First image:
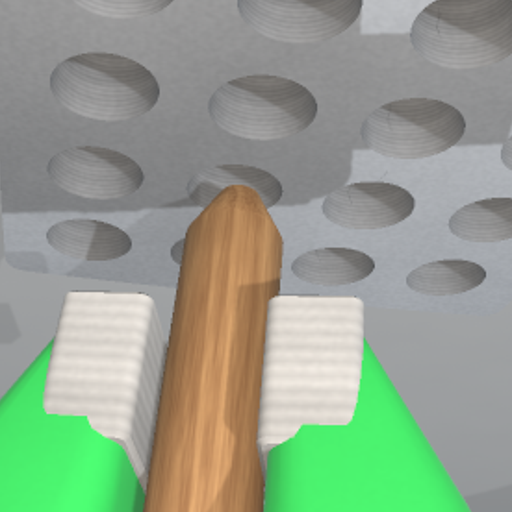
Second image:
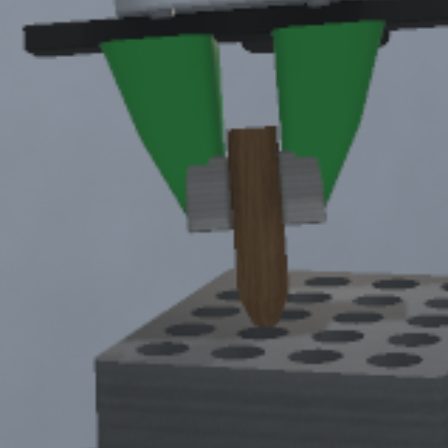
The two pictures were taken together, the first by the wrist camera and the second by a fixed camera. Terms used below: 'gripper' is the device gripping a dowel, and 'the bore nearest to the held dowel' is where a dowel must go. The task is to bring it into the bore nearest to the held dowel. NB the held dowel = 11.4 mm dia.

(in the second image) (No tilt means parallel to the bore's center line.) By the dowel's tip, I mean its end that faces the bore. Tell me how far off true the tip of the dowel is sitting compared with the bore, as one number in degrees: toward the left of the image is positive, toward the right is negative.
-2°

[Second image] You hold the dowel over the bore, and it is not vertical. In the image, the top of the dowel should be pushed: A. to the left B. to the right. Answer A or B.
B

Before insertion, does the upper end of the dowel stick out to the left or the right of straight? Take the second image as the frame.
left

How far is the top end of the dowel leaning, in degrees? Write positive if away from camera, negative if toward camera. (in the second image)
+11°

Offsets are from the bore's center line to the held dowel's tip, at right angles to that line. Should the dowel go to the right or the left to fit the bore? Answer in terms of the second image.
It should go to the left.

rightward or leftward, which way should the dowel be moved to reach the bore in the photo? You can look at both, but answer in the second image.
leftward

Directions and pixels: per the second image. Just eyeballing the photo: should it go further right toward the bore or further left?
It should go further left.
